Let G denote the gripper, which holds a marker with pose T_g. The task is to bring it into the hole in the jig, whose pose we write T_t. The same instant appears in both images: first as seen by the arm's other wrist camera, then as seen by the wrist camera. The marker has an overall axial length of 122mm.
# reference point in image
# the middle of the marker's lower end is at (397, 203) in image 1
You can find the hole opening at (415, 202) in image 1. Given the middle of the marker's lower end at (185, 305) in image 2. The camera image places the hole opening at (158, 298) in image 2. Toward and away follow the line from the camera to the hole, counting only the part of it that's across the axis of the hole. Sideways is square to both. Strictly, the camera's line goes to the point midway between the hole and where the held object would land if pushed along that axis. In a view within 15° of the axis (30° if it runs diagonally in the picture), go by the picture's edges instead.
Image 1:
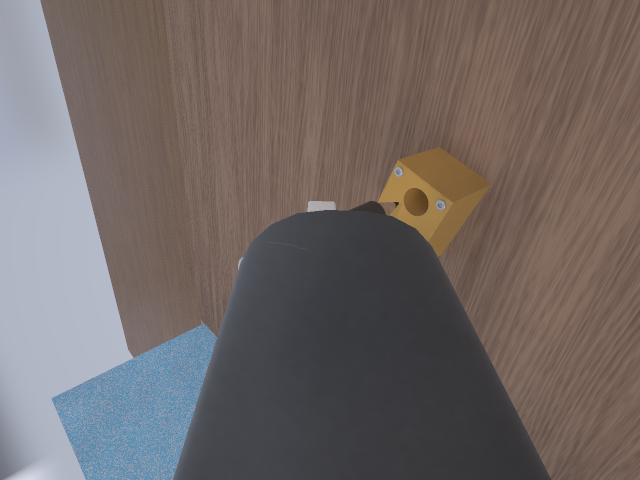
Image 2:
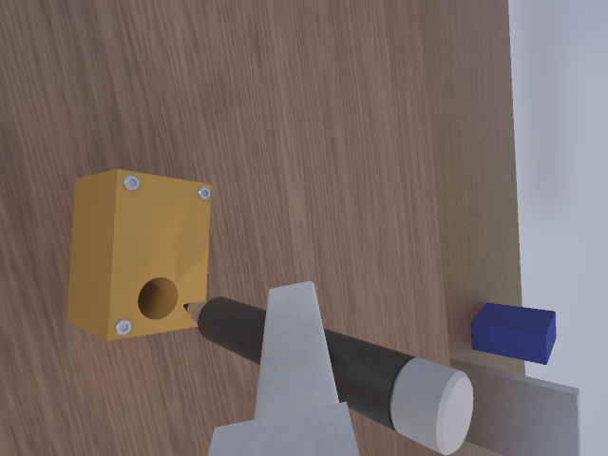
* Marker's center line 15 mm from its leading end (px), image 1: (384, 209)
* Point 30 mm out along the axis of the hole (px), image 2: (194, 307)
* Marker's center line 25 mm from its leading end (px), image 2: (215, 317)
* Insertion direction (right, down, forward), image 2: [-0.75, -0.01, 0.66]
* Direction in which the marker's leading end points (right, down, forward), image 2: [-0.71, -0.04, 0.71]
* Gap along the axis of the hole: 16.3 mm
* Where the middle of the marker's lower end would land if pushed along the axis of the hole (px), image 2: (166, 300)
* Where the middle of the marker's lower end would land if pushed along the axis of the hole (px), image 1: (412, 197)

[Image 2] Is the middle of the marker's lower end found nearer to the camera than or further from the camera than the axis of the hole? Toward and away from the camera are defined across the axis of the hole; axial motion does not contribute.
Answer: Further

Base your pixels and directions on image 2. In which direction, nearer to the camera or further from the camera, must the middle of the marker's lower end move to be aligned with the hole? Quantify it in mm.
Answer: 4.2 mm nearer

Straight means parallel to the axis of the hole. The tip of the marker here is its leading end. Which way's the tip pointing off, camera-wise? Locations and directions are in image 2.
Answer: Away from the camera.

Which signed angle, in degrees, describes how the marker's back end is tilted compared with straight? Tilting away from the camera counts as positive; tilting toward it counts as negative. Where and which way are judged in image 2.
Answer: -3°

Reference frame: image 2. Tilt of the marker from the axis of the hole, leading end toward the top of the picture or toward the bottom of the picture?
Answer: Up

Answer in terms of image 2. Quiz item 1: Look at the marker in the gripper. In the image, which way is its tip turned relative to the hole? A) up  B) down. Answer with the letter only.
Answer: A

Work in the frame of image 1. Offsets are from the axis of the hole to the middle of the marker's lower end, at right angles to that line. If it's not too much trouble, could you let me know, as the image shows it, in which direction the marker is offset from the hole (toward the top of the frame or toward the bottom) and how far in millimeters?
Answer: Toward the top of the frame, 4.1 mm

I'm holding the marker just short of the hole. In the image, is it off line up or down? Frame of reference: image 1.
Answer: up
